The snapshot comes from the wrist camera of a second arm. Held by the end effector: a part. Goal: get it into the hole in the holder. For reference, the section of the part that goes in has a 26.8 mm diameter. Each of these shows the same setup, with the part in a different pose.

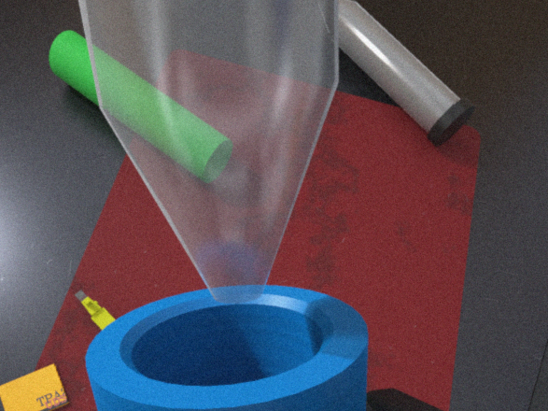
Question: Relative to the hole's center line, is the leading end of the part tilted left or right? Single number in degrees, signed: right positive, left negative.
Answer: 0
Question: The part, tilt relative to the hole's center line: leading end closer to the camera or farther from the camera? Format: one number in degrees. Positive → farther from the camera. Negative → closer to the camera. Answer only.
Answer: 0
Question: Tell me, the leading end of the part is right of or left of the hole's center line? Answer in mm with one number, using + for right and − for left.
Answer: 2.2

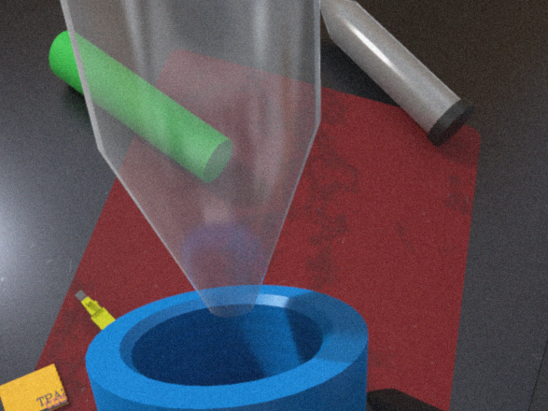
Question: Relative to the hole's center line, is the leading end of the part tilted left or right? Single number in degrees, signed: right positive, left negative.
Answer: 1
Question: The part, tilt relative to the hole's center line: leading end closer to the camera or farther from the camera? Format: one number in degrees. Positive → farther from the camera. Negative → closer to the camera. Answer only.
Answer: 7
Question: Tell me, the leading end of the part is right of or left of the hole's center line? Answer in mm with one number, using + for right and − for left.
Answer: 1.3

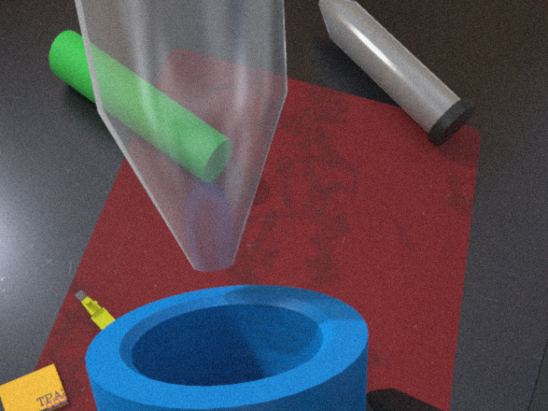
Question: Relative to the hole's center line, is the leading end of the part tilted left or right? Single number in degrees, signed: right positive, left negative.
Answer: 0
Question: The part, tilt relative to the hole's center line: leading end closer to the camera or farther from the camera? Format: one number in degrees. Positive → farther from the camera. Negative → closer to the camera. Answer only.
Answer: 1
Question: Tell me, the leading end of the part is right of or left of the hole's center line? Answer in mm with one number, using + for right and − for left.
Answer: -0.7
